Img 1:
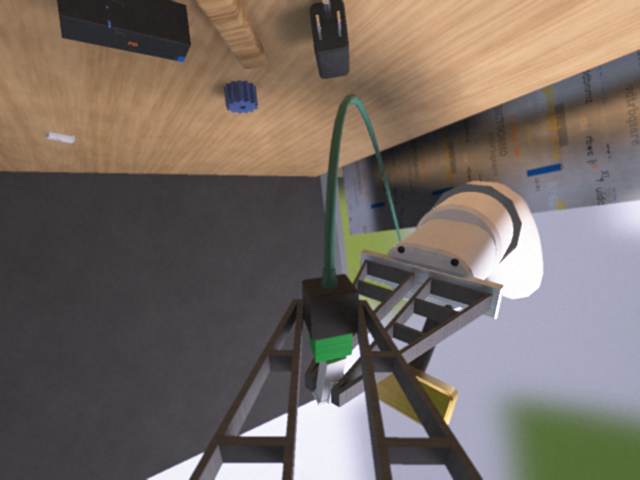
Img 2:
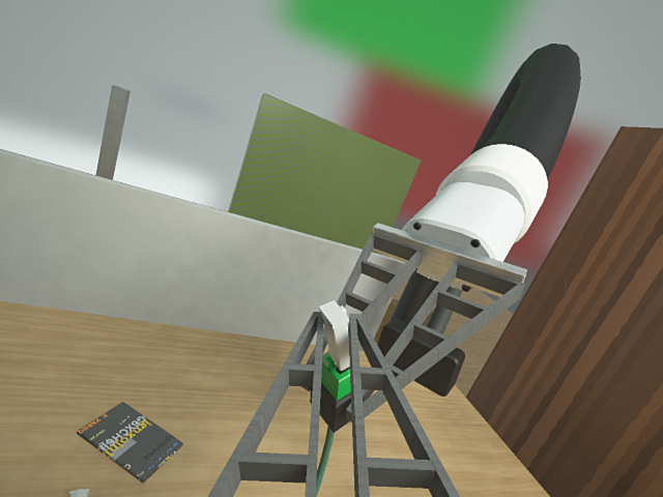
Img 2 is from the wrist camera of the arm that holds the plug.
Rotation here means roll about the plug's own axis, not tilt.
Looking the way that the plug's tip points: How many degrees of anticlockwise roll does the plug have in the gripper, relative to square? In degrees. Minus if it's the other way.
27.6

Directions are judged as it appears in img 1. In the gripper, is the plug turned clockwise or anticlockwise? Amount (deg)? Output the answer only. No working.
Clockwise, 27.6 degrees

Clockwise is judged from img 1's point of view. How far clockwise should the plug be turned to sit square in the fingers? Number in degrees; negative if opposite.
-27.6
